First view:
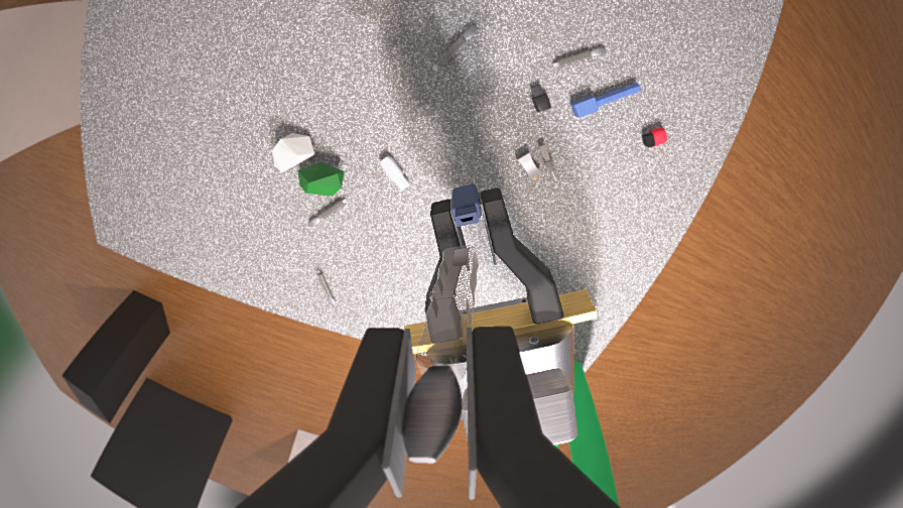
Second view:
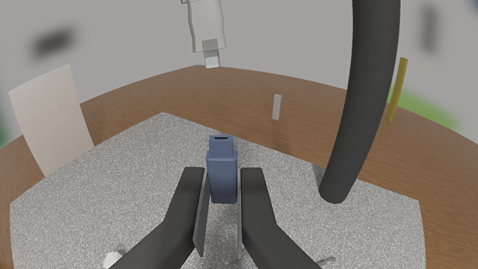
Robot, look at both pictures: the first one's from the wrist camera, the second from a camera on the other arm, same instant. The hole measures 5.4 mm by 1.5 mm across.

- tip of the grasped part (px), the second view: (212, 67)
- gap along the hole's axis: 23.5 mm
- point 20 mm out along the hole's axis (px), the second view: (218, 78)
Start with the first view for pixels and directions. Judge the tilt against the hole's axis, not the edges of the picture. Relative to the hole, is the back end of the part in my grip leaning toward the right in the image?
No
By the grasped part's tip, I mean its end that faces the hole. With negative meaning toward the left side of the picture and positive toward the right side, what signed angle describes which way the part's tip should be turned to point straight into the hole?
-6°
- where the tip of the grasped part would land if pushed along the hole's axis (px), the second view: (216, 137)
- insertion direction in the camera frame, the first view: [0.03, -0.50, 0.86]
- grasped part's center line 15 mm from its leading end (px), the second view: (206, 17)
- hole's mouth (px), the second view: (221, 138)
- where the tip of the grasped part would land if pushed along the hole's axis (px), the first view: (462, 219)
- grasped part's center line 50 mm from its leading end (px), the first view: (438, 380)
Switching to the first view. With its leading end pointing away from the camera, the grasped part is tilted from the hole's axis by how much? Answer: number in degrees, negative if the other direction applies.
-1
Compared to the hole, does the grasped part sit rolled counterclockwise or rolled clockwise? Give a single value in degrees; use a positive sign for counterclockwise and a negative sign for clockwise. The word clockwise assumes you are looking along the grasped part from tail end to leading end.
0
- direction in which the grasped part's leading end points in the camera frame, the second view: [0.10, 0.86, 0.50]
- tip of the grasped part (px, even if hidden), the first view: (462, 250)
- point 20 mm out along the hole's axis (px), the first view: (468, 244)
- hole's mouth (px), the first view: (466, 219)
